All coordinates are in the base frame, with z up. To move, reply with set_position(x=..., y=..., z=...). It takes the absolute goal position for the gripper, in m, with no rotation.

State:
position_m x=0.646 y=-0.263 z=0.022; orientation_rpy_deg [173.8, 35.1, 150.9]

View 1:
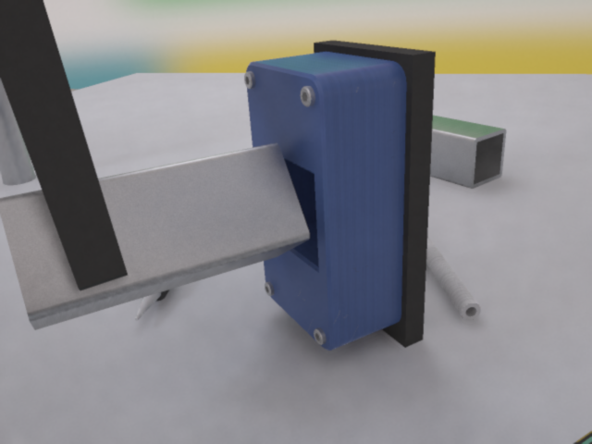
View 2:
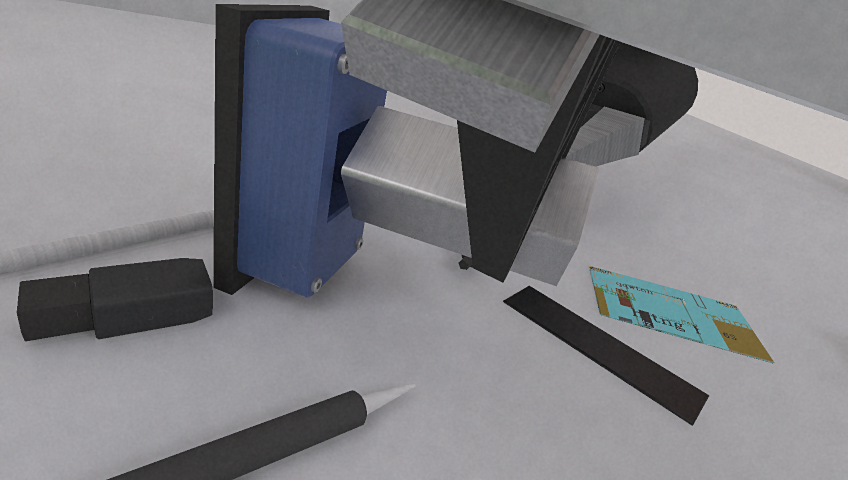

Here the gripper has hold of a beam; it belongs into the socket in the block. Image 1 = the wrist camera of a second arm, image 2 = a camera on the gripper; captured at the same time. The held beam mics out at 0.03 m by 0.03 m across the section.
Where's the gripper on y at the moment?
-0.263
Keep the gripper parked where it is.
set_position(x=0.646, y=-0.263, z=0.022)
